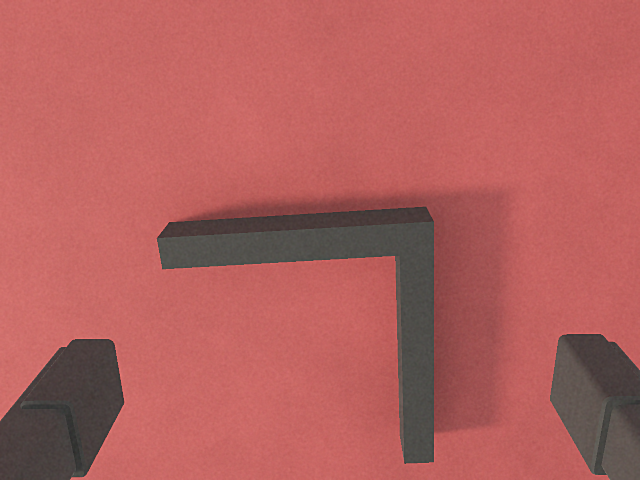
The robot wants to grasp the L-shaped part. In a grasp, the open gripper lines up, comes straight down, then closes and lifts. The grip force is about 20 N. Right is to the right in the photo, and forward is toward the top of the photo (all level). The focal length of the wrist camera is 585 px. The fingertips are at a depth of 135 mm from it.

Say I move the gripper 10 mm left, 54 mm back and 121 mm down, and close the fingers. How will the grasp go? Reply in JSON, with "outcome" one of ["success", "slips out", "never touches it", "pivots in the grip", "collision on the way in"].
{"outcome": "collision on the way in"}

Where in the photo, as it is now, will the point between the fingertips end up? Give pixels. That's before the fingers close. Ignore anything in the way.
[309, 321]

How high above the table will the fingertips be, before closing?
9 mm
